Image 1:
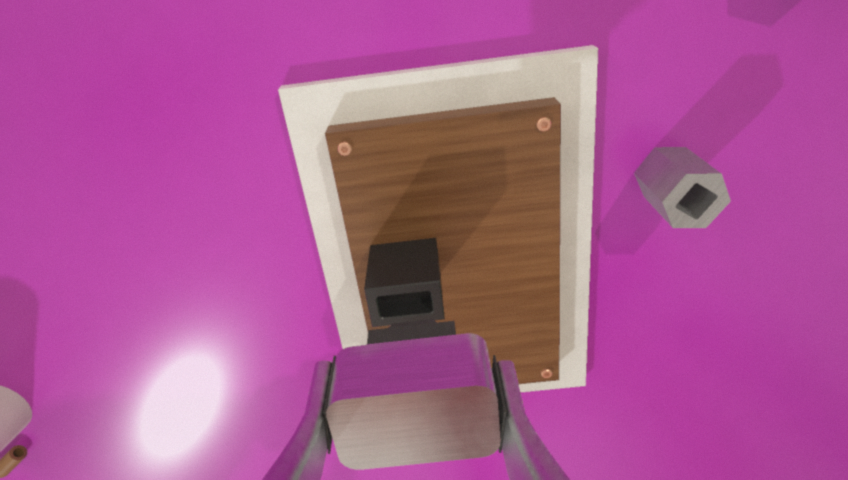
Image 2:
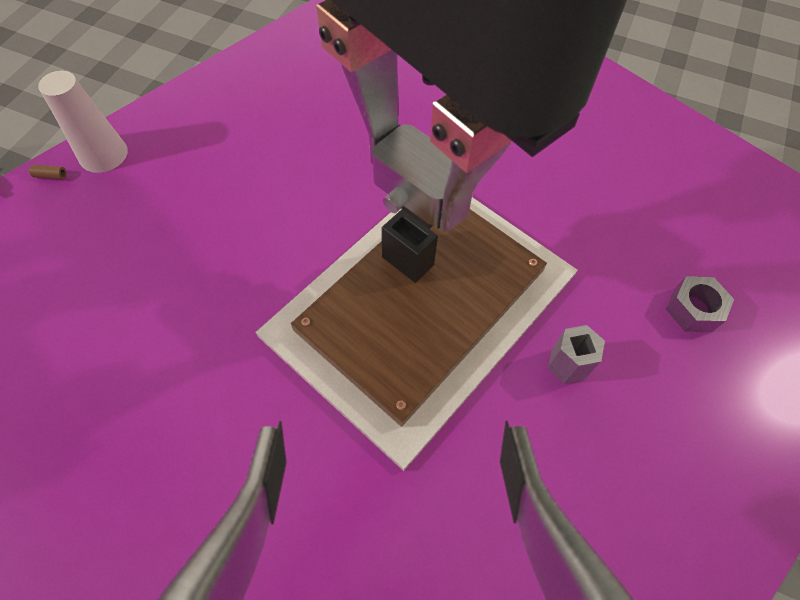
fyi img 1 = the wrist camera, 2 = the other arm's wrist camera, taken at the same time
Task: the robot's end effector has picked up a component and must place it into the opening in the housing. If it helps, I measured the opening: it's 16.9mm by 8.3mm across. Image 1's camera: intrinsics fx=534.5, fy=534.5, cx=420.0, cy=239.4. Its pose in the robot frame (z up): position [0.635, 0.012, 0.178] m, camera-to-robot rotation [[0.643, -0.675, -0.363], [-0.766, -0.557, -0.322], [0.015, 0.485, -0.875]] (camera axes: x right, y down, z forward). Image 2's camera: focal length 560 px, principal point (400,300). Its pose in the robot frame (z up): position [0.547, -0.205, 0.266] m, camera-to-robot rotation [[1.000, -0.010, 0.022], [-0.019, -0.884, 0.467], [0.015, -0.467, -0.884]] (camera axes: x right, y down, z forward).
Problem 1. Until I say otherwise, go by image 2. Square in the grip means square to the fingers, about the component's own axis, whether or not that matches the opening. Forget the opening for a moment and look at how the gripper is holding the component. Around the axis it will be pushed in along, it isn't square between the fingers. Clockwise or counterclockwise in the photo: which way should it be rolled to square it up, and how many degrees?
clockwise, 8 degrees
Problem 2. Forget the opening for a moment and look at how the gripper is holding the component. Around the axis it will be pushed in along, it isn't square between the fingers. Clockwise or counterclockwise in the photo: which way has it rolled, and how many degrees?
counterclockwise, 8 degrees
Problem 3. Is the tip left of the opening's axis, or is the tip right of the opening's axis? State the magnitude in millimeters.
3.2 mm right
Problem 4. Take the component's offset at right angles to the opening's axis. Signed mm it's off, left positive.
-3.2 mm
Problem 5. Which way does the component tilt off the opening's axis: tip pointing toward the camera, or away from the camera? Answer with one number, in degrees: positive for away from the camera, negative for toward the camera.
0
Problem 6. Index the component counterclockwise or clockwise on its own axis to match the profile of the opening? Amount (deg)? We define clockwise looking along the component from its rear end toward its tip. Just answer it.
0 deg
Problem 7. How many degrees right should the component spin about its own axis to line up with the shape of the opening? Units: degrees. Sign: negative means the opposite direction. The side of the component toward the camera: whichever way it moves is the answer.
0
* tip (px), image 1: (413,327)
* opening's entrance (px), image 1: (405,305)
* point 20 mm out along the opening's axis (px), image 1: (404,347)
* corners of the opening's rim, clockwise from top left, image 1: (376,297), (430,291), (433,313), (380,318)
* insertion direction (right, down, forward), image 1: [-0.01, -0.48, 0.87]
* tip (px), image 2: (417,215)
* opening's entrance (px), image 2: (409,230)
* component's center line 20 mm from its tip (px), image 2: (419,187)
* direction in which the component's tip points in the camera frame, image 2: [-0.02, 0.46, 0.89]
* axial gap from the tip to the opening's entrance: 13.8 mm
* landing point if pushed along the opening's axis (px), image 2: (416,232)
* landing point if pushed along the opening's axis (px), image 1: (413,300)
